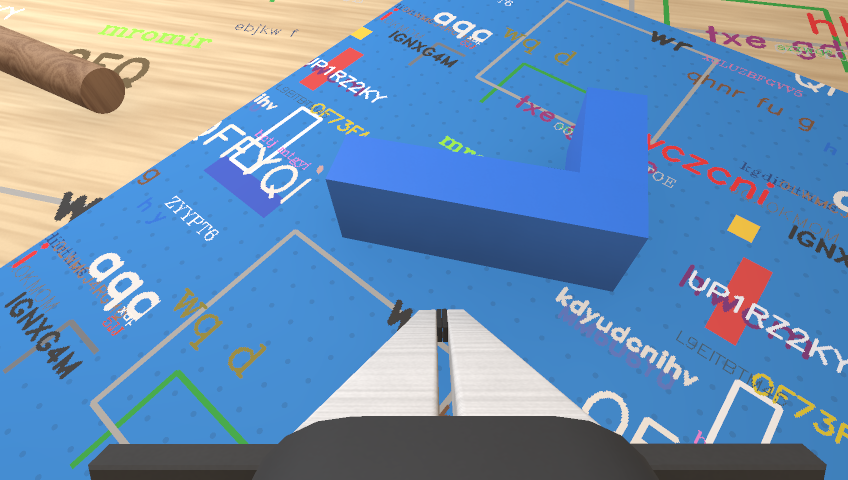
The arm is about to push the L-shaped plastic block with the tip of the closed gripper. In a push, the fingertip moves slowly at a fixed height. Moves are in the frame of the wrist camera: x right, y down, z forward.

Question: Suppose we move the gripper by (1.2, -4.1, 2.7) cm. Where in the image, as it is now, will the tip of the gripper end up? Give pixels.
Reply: (471, 196)

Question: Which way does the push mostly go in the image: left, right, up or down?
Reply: up

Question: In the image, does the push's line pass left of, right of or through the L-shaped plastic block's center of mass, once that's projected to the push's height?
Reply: Left of it

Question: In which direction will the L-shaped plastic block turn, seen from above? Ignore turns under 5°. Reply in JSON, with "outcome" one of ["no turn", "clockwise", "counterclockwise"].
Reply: {"outcome": "clockwise"}

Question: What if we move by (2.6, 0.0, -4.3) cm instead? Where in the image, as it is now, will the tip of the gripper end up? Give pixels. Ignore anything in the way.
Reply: (560, 344)

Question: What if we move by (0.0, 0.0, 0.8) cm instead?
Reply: (440, 312)
